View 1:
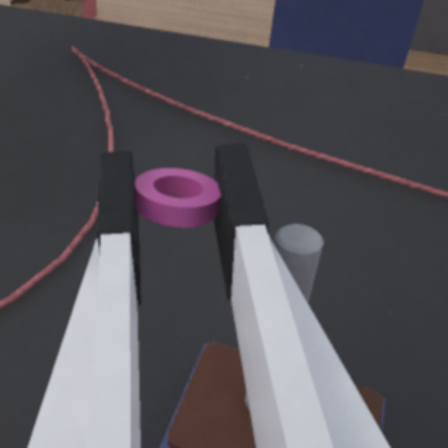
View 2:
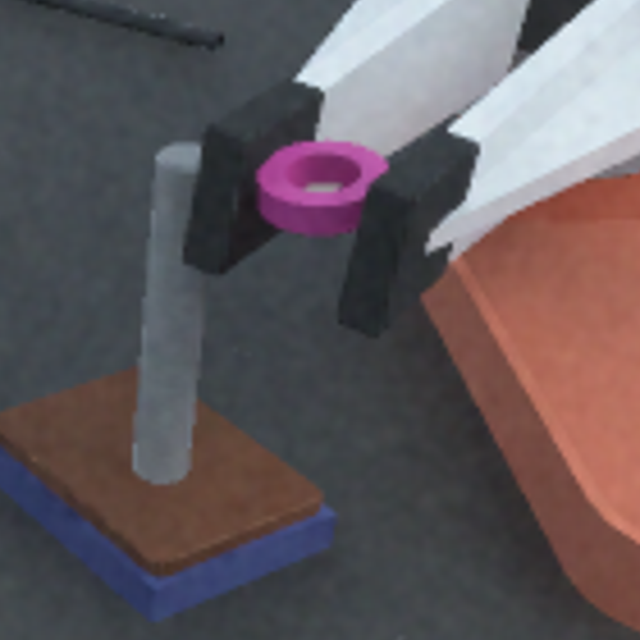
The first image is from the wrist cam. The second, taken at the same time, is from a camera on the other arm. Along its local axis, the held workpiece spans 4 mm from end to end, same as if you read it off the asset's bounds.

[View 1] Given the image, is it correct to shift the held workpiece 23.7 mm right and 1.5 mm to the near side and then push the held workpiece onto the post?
No. Tilt the held workpiece's top 3° left and 8° to the near side, pivoting on its bottom. Then make that move, and push it straight on.
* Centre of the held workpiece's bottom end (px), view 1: [175, 207]
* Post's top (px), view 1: [300, 236]
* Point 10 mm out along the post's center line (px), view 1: [309, 191]
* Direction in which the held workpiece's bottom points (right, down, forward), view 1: [-0.08, 0.85, 0.52]
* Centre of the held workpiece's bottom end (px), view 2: [323, 203]
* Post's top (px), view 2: [188, 155]
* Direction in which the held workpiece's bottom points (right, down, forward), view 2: [0.09, 0.75, 0.66]
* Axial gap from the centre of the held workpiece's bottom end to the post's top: 2.2 mm
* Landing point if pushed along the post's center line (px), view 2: [320, 218]
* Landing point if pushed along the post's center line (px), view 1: [175, 216]
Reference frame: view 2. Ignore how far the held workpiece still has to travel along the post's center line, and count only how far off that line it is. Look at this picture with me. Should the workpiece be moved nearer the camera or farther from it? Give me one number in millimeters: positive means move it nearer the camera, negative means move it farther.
-15.3 mm
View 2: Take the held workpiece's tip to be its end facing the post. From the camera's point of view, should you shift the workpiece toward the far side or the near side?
The far side
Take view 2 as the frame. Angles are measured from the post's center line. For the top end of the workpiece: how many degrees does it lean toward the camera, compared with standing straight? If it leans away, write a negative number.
+5°
